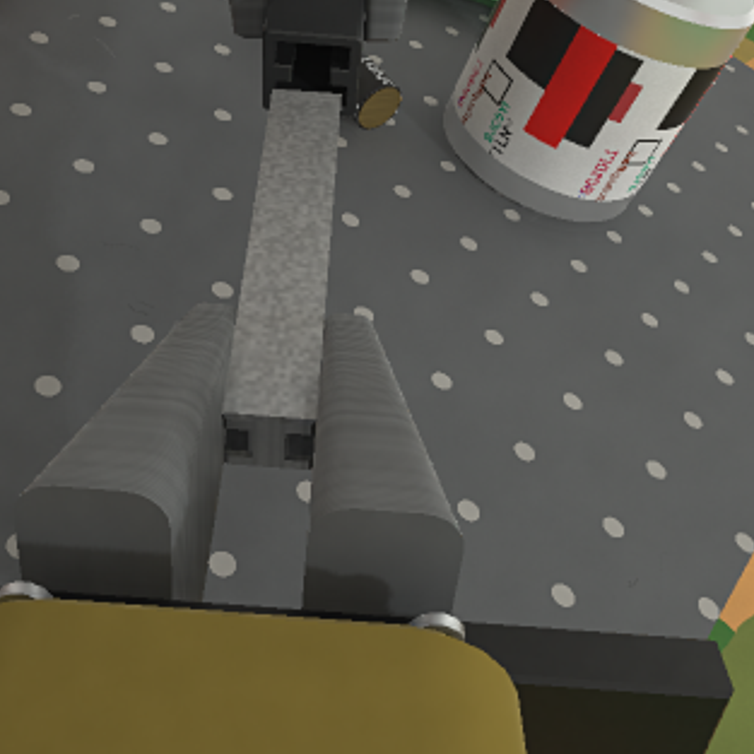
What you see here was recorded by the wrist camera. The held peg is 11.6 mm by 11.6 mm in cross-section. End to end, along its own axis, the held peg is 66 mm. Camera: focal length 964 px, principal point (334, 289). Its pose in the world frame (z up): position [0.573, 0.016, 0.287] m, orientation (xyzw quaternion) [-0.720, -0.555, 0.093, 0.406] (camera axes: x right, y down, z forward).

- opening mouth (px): (310, 76)
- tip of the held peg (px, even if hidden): (306, 116)
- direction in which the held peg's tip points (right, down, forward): [0.05, -0.75, 0.66]
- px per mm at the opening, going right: 5.6
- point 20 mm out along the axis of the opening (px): (302, 148)
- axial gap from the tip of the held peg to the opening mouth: 11.6 mm
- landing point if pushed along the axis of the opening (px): (310, 76)
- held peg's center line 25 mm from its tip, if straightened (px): (294, 218)
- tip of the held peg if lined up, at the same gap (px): (306, 116)
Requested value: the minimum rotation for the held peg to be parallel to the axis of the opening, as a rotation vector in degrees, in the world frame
[0, 0, 0]
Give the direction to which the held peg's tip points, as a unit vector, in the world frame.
[-0.91, 0.41, 0.10]
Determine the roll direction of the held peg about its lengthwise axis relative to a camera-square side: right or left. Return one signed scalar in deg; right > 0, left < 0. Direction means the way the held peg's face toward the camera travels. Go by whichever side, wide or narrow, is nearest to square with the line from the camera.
-3
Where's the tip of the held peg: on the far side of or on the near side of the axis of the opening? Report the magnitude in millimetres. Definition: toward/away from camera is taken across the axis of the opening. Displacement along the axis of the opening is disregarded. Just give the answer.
0.0 mm
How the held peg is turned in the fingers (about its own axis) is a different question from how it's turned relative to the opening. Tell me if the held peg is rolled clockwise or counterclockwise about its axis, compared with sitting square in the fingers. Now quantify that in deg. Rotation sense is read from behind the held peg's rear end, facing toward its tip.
0°
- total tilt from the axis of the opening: 0°
